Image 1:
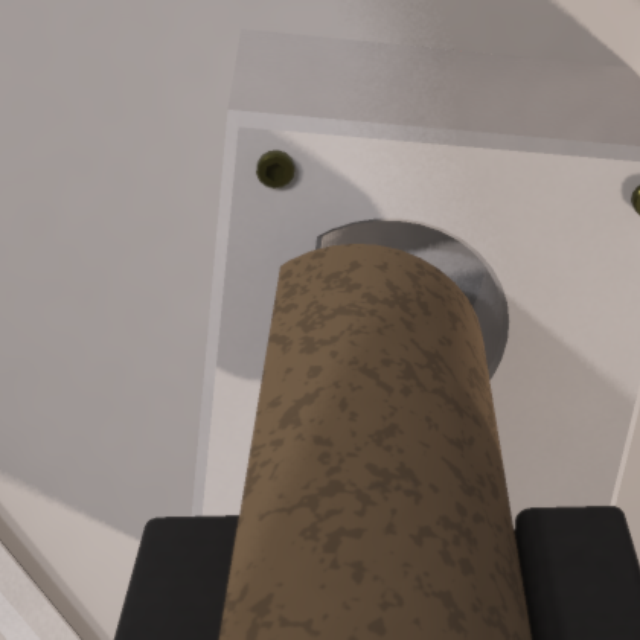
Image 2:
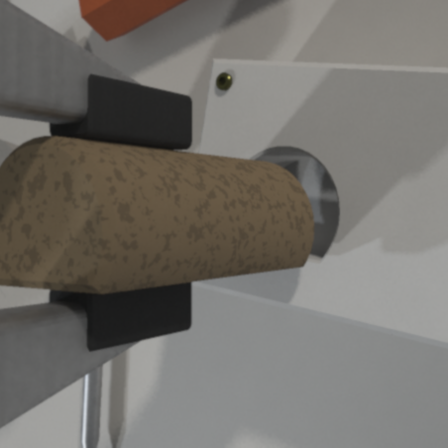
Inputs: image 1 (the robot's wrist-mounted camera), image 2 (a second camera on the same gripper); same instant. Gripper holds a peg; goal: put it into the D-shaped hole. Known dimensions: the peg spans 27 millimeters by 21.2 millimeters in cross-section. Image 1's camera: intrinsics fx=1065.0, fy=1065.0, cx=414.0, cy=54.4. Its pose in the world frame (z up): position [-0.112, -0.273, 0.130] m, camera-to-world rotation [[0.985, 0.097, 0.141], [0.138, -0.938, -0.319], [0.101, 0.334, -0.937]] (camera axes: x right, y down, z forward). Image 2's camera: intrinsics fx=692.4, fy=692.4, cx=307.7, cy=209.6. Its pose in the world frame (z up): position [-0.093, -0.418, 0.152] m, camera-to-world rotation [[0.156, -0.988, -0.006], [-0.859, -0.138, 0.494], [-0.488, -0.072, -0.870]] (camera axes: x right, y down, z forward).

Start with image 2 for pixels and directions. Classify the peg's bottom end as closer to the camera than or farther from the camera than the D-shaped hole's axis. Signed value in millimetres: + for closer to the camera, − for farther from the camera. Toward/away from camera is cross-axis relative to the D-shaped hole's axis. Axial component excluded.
-1.2
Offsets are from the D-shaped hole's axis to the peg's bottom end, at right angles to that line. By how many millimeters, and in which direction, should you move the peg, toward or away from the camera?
1.2 mm toward the camera
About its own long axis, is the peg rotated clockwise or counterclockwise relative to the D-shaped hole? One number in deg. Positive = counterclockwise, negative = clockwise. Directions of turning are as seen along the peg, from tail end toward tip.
8
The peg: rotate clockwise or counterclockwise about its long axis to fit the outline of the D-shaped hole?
clockwise
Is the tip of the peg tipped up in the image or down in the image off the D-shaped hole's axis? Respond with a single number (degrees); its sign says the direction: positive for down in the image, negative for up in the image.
-4
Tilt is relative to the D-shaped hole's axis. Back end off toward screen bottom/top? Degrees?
Toward screen bottom, 4°
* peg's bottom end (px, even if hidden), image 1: (357, 349)
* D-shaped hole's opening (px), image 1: (382, 332)
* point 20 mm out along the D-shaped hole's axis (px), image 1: (397, 454)
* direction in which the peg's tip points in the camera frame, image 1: [-0.03, -0.33, 0.94]
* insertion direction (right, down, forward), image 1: [-0.10, -0.33, 0.94]
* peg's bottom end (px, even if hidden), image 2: (259, 226)
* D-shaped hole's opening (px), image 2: (278, 213)
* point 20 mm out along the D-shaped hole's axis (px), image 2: (222, 206)
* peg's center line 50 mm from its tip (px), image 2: (65, 232)
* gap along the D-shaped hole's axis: 4.8 mm
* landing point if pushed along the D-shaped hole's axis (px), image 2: (272, 228)
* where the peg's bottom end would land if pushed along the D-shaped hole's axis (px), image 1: (355, 323)
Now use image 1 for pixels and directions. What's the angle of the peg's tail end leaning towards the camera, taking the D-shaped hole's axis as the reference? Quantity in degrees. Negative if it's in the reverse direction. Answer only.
1
